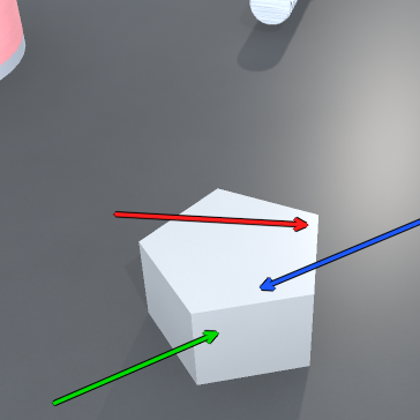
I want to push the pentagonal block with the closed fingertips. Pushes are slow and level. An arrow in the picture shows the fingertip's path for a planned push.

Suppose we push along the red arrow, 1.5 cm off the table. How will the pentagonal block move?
It slides, and turns clockwise by about 45° (seen from above).
